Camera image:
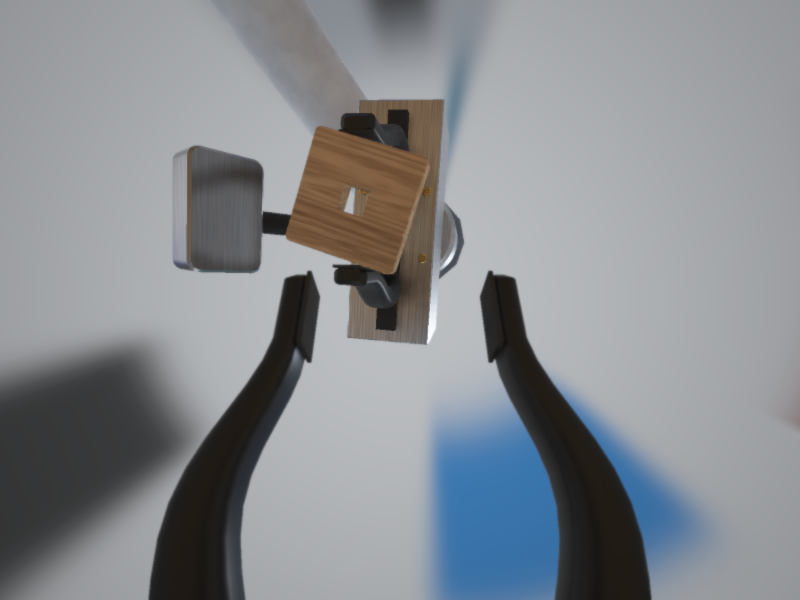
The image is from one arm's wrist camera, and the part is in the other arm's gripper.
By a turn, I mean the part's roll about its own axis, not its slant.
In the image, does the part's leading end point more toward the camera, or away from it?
toward
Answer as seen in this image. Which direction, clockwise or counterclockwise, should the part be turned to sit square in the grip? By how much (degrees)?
15 deg counterclockwise
